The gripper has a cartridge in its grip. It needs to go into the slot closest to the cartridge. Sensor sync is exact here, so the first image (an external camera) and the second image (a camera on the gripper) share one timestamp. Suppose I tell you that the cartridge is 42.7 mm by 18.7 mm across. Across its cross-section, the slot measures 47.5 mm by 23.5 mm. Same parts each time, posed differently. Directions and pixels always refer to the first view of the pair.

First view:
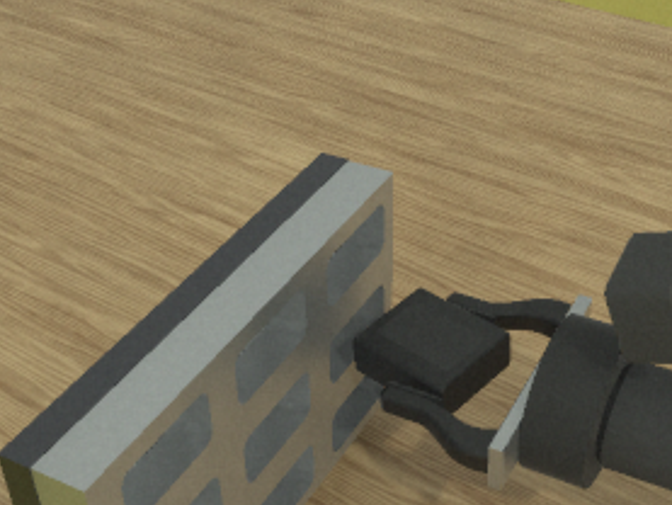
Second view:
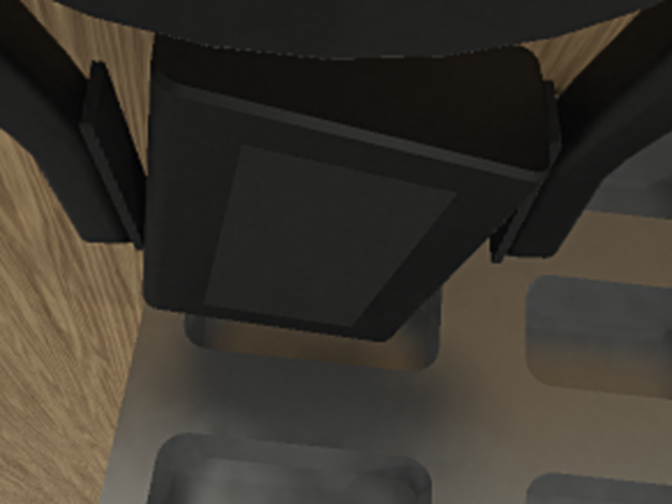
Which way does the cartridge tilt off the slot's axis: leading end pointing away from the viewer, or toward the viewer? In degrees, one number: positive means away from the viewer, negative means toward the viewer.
11.8
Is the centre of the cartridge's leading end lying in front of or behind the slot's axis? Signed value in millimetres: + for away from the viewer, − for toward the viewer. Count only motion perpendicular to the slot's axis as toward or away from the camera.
4
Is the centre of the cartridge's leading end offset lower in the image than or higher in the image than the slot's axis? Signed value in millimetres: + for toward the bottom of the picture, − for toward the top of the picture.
-6
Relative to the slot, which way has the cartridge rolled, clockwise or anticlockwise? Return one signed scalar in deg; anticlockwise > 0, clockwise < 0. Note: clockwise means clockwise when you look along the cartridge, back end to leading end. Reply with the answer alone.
5.0

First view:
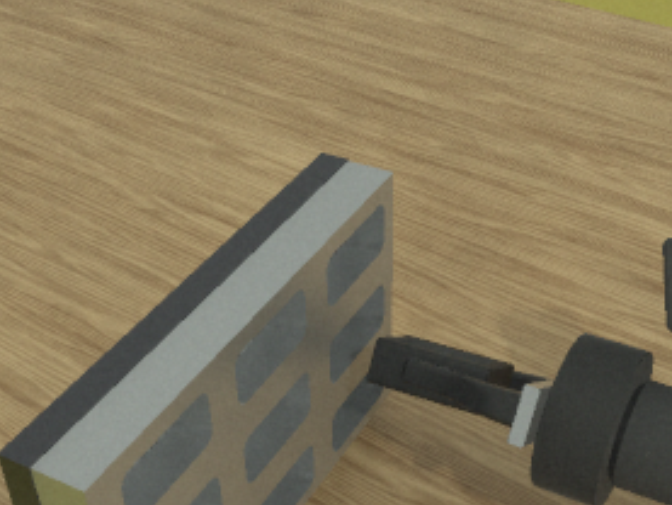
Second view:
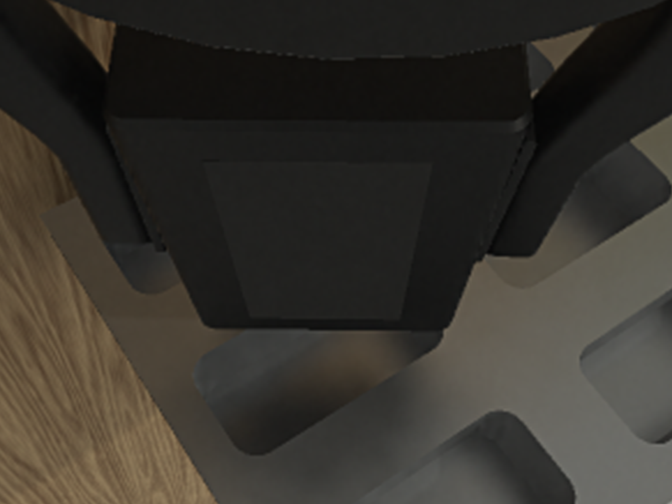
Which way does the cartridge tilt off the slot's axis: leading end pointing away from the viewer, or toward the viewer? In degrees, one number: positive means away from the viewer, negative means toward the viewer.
-2.3
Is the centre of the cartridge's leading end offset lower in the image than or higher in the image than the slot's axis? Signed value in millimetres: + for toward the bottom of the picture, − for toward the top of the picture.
6
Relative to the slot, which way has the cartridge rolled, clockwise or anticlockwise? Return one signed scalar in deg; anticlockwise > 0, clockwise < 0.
-35.1
